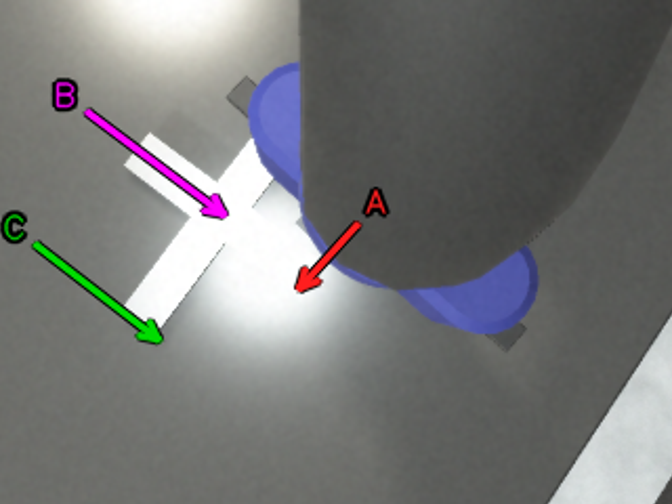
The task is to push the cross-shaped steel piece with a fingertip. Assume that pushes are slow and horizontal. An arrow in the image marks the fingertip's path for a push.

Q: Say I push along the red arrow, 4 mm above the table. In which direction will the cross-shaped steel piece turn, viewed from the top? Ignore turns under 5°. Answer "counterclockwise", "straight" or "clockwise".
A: clockwise
